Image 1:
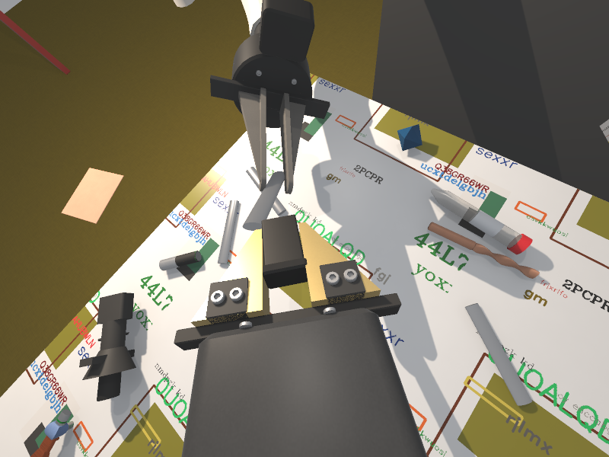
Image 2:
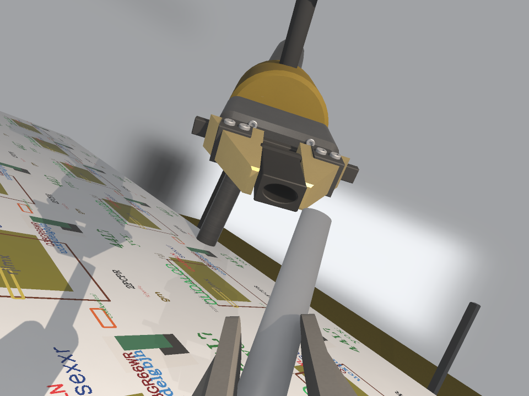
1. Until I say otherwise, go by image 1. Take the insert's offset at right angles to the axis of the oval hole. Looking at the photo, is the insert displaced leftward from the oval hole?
Yes
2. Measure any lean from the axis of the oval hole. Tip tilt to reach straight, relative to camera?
13° away from the camera.
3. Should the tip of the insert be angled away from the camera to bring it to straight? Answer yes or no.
yes
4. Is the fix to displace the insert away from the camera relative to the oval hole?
No
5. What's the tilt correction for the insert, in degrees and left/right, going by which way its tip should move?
16° right
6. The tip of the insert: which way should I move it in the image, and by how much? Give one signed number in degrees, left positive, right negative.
-16°
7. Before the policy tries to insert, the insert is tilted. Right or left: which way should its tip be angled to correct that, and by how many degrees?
Right, 16 degrees
